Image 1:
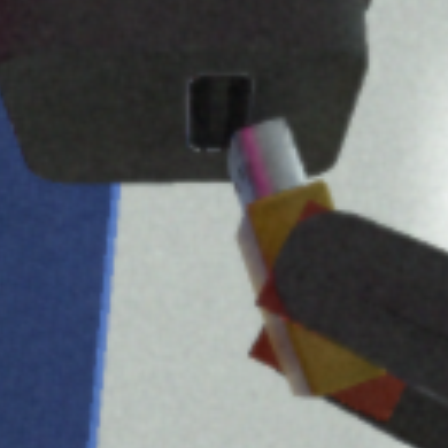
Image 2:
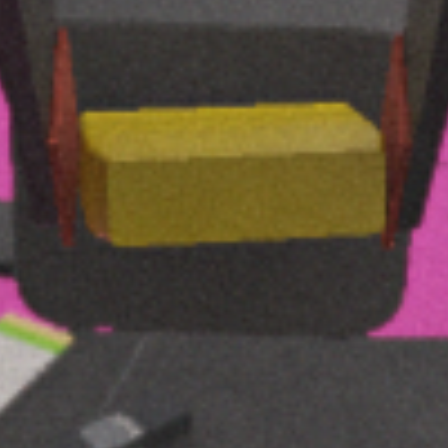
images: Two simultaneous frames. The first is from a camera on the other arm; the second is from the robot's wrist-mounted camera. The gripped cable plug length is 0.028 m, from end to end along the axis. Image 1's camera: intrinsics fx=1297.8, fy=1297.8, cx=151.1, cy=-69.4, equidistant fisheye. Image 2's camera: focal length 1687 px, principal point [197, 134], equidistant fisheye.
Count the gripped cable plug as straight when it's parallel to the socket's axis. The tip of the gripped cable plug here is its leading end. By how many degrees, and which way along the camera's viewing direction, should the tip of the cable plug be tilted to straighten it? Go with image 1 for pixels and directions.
10° away from the camera
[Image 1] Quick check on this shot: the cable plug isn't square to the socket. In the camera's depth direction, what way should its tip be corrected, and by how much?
Away from the camera, 10°
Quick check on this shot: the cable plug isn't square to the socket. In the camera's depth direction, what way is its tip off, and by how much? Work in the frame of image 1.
Toward the camera, 10°
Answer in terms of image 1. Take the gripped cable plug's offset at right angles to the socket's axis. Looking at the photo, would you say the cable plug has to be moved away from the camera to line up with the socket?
No
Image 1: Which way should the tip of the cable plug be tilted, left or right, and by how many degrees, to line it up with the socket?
Right, 16 degrees
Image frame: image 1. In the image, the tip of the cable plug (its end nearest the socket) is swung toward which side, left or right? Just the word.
left
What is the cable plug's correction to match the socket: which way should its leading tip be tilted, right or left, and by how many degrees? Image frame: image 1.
Right, 16 degrees
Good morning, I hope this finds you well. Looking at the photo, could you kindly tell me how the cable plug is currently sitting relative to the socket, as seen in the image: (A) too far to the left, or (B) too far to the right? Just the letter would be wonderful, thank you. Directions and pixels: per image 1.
B
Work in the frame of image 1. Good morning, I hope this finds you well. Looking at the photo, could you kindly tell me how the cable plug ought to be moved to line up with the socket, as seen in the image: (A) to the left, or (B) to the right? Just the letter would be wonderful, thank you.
A
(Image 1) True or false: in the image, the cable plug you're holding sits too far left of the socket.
False
